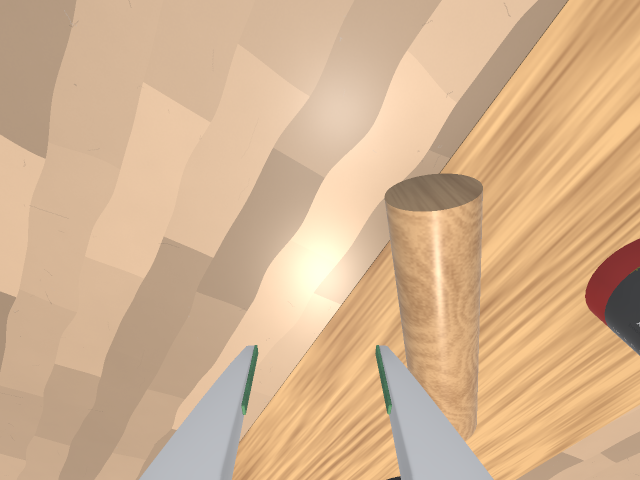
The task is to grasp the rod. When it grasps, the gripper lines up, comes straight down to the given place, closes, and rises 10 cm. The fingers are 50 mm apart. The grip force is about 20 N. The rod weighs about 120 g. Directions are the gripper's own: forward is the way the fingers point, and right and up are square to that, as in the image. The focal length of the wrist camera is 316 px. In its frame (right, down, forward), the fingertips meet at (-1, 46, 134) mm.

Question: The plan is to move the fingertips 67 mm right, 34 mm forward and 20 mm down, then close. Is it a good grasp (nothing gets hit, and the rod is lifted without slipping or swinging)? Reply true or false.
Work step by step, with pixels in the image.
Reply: Open fingertips: (393, 325) and (483, 325)
Their height above the table: 20 mm
Way in: clear.
The fingers overlap it by 19 mm from their tips.
Width at the pads: 41 mm
Once gripped, the pads press on it about 15° from head-on.
Weight: about 120 g
Center of mass: (439, 326), 1 mm horizontally from the middle of where it's gripped
The pads can hold that.
Answer: true

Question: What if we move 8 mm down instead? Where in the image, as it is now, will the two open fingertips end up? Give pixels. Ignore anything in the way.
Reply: (259, 361) and (374, 361)

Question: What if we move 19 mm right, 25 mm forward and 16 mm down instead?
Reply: (304, 332) and (400, 331)
